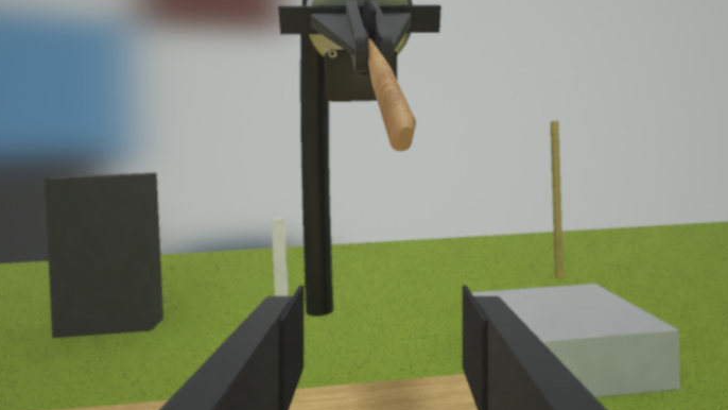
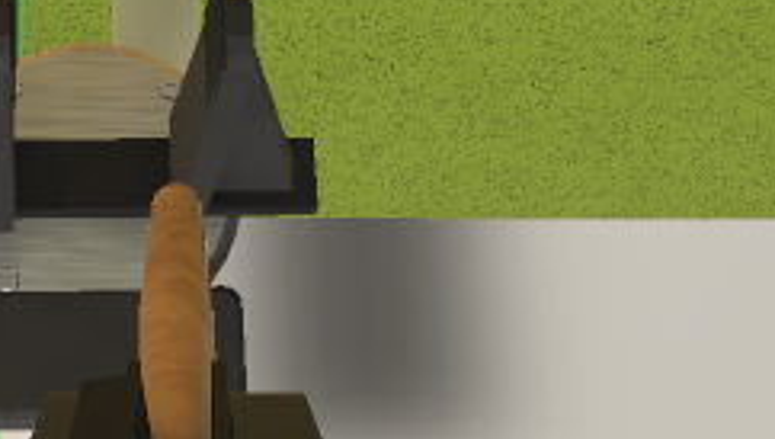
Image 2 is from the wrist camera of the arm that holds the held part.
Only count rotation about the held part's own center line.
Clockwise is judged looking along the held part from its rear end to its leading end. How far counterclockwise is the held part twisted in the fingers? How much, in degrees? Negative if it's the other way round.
10
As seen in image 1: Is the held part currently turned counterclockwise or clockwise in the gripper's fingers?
Clockwise
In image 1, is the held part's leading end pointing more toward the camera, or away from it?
Toward
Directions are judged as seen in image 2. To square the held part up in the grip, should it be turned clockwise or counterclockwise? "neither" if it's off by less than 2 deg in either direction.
Clockwise
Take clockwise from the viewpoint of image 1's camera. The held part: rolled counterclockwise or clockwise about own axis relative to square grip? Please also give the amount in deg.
10 deg clockwise
